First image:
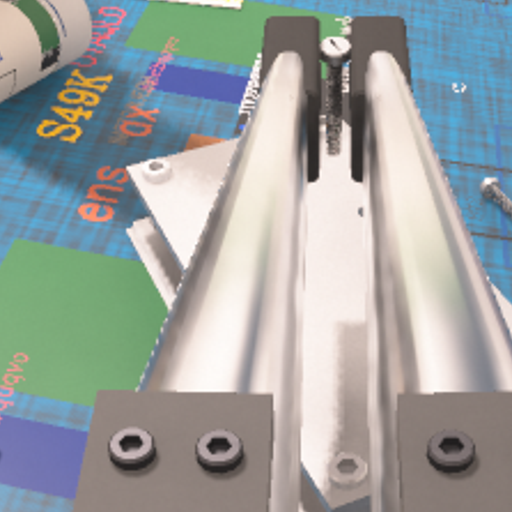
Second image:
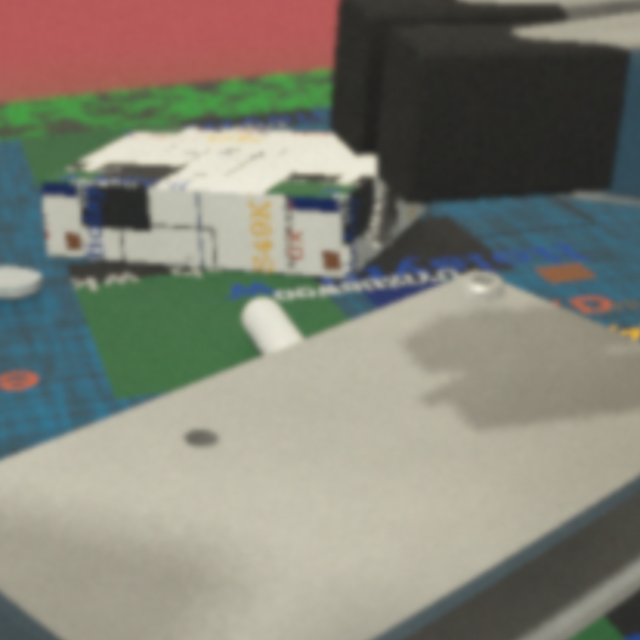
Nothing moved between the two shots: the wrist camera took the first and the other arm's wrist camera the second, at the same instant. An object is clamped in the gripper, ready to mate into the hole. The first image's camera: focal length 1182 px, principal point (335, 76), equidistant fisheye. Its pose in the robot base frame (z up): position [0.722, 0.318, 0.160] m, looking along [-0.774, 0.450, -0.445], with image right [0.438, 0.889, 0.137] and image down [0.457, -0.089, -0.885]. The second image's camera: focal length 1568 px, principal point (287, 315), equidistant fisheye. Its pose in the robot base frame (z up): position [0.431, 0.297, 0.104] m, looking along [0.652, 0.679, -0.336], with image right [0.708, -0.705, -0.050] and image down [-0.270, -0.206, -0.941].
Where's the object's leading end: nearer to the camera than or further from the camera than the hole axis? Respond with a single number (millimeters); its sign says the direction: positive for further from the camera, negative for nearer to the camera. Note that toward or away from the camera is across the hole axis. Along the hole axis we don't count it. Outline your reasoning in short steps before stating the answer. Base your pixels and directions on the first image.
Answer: The first image: tip at (333, 151), hole at (367, 212)
The second image: tip at (379, 243), hole at (201, 438)
Let g be the gap along the axis, d the offset away from the first image's camera, and s the offset to the right in the first image
s ≈ -7.0 mm
In the first image it looks 11.0 mm out along the axis: 0.8 g + 0.6 d + 0.01 s = 11.0
In the second image it looks 19.7 mm across the axis (right is positive): -0.96 d - 0.28 s = 19.7
Solving: g = 27.7 mm, d = -18.5 mm
Answer: -18.5

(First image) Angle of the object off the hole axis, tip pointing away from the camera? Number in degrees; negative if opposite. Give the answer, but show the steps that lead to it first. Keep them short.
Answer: Tip at (333, 151)
20 mm back along its center line: (334, 65)
If it were straight, that would be at (333, 57)
The difference has a component of 7.1 px nearer to the camera
At about 2.85 px/mm, that's 7.1 / 2.85 = 2.5 mm
Its back end leans asin(2.5 / 20) = 7° that way, so its tip points further from the camera
Answer: 7
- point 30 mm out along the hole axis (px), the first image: (370, 90)
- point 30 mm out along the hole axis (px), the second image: (210, 214)
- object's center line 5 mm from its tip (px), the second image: (387, 203)
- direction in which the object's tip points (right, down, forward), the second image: [-0.17, 0.91, 0.38]
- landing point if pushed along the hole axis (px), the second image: (360, 450)
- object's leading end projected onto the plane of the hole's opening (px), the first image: (333, 267)
